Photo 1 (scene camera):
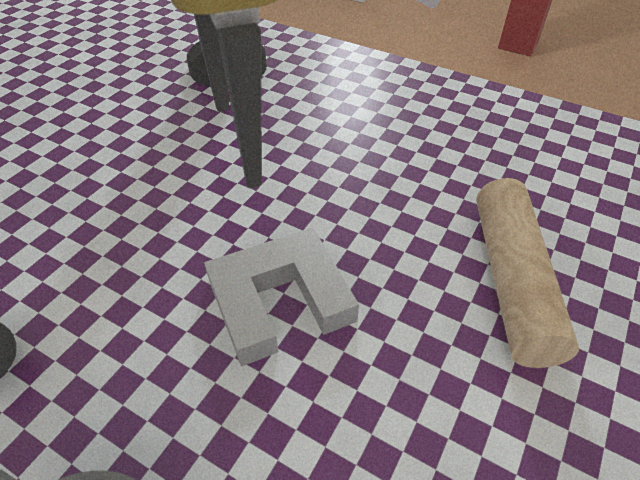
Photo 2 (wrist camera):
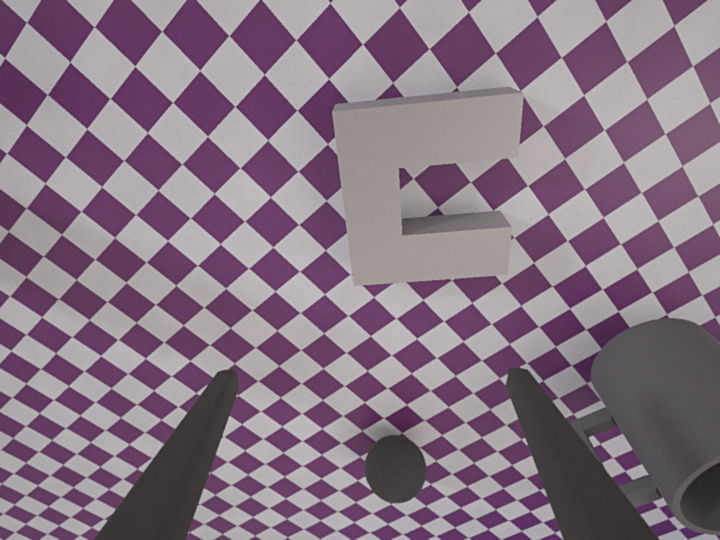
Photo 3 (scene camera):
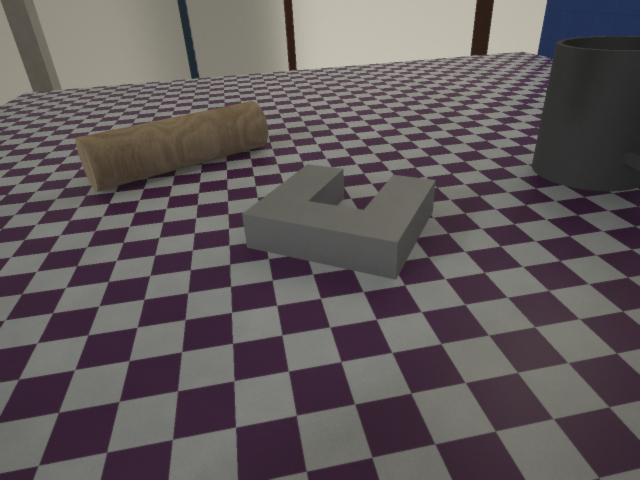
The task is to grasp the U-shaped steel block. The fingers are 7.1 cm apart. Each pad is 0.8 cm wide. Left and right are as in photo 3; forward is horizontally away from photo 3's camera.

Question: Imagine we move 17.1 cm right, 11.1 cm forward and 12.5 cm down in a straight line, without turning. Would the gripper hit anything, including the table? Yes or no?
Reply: Yes
